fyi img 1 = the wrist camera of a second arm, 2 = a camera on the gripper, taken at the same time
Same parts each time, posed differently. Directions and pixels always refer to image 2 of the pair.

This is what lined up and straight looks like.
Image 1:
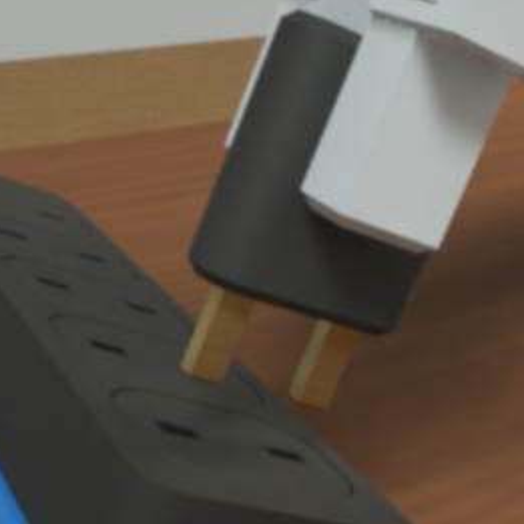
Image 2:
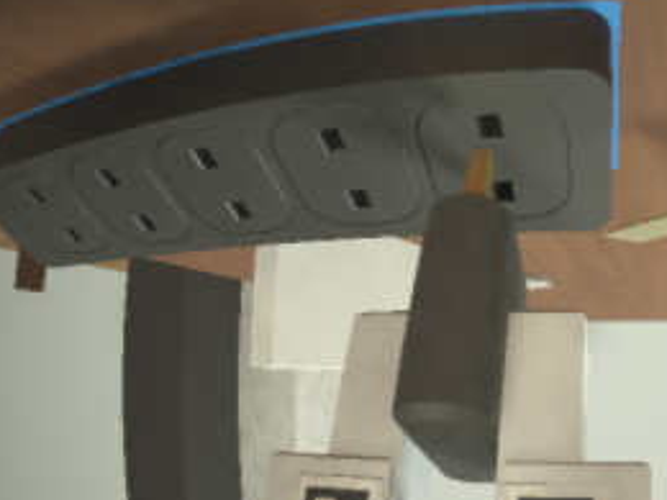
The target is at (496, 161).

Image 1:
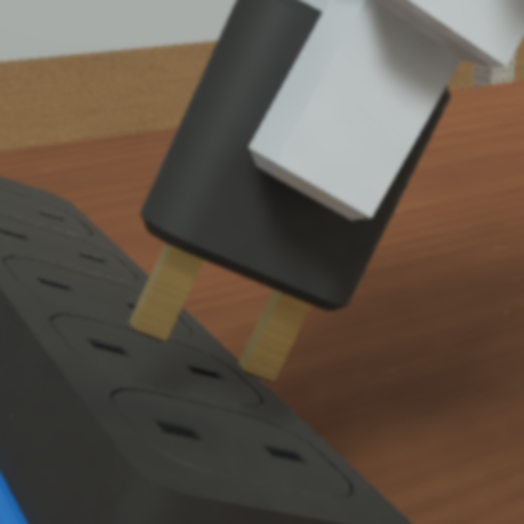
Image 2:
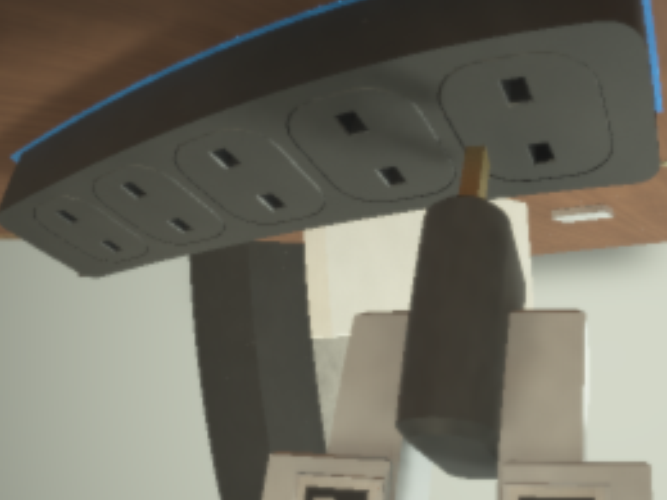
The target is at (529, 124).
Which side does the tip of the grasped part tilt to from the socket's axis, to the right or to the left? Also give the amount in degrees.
1 degree right

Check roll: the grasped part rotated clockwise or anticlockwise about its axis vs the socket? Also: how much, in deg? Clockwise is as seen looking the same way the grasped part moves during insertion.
8 degrees clockwise

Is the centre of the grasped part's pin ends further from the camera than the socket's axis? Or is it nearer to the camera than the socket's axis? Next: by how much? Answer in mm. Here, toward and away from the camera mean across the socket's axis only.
10 mm further

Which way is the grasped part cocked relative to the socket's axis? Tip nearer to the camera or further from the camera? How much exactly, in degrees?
4 degrees further

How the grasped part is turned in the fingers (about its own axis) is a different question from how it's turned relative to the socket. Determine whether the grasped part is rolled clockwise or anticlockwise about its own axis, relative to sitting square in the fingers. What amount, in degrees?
0 degrees
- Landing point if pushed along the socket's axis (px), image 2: (490, 148)

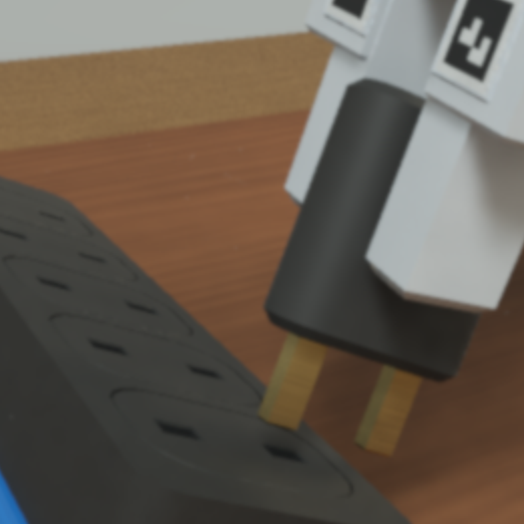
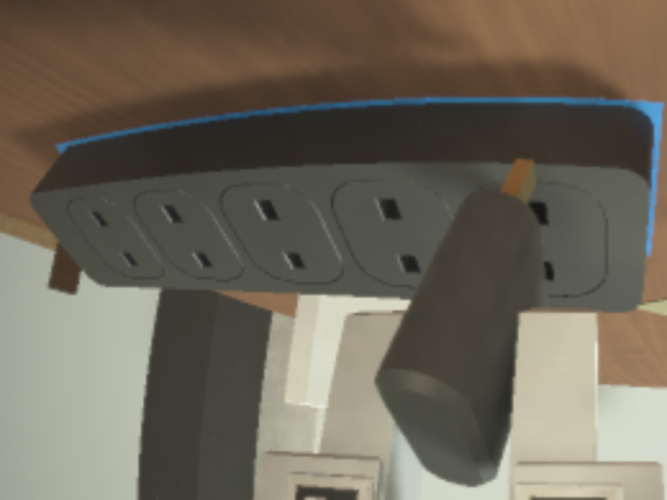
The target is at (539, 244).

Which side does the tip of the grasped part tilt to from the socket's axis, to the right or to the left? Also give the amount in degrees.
7 degrees right

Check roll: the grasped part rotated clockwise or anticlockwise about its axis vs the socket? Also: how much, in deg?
0 degrees

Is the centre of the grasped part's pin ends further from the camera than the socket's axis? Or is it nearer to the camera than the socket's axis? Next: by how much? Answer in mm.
17 mm nearer

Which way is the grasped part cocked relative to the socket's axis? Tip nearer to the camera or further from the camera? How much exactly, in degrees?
0 degrees

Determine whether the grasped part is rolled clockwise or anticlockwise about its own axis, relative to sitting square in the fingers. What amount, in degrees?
1 degree clockwise
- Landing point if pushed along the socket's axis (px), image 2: (534, 193)

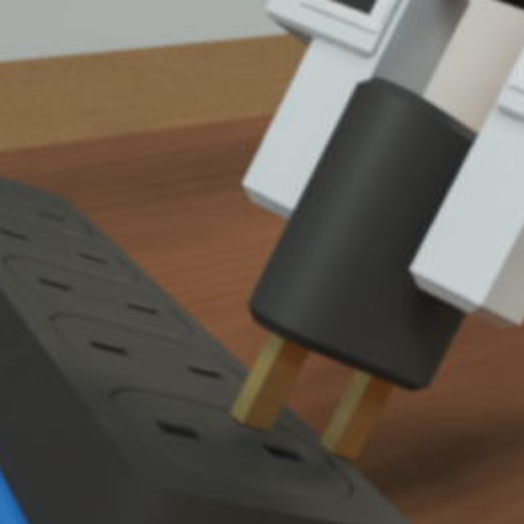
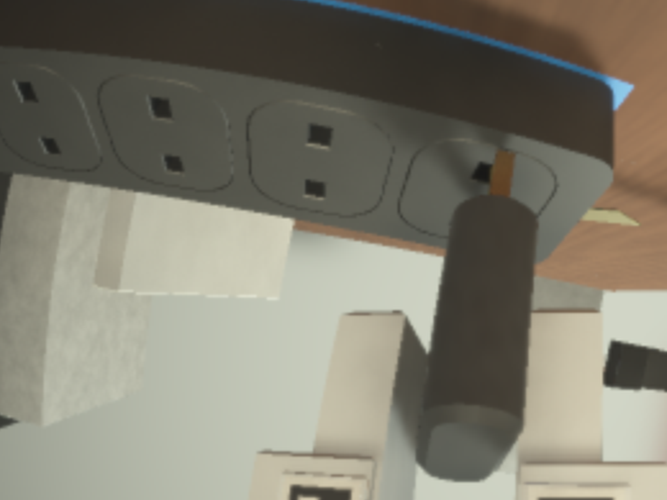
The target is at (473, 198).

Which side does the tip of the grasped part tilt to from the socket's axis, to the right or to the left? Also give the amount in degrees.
1 degree right

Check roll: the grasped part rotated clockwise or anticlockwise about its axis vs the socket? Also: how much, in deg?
7 degrees anticlockwise

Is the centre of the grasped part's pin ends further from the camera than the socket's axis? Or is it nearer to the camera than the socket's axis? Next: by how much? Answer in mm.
9 mm nearer

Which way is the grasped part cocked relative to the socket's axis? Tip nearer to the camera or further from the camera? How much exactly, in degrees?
7 degrees further

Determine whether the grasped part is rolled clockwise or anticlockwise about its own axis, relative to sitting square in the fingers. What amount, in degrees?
19 degrees clockwise
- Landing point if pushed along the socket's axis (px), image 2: (495, 179)

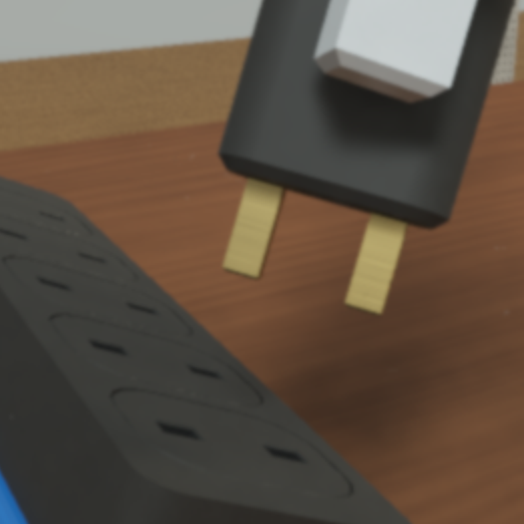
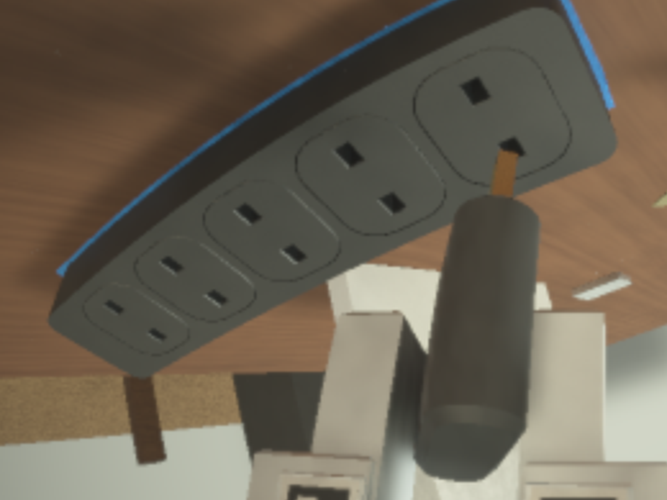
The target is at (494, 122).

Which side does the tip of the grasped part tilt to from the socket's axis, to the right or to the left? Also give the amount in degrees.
10 degrees right

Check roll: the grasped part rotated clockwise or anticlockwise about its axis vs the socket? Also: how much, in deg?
39 degrees clockwise

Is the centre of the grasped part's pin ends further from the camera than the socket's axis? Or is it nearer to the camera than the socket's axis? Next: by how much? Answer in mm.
1 mm nearer

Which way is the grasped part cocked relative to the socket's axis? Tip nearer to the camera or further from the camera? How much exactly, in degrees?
5 degrees nearer

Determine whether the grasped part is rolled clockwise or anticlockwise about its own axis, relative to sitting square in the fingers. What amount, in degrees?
21 degrees clockwise
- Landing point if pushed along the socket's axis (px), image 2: (488, 118)

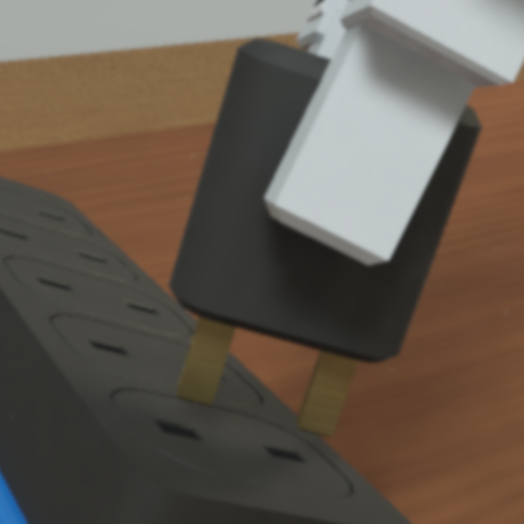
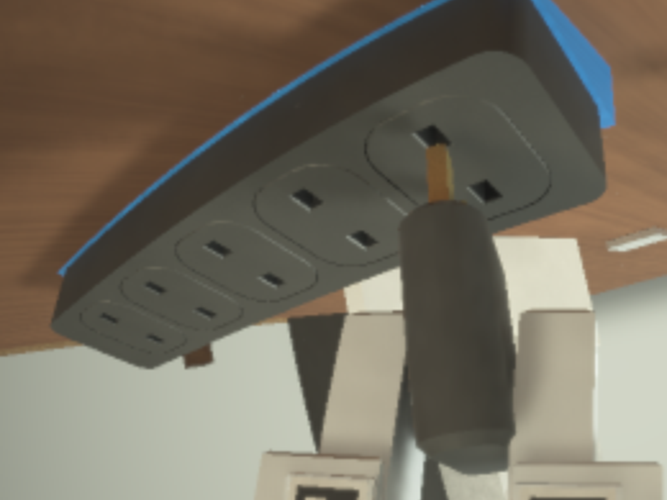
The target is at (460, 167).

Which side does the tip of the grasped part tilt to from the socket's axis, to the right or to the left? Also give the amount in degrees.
7 degrees left

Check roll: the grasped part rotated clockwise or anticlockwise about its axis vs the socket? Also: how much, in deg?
21 degrees clockwise

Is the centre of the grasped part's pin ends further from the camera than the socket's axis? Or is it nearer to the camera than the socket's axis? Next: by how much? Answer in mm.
1 mm nearer

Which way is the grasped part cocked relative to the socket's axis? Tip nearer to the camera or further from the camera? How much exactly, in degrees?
4 degrees nearer

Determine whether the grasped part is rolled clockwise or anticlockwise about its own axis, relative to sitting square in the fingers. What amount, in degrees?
1 degree clockwise
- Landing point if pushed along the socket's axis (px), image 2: (451, 163)
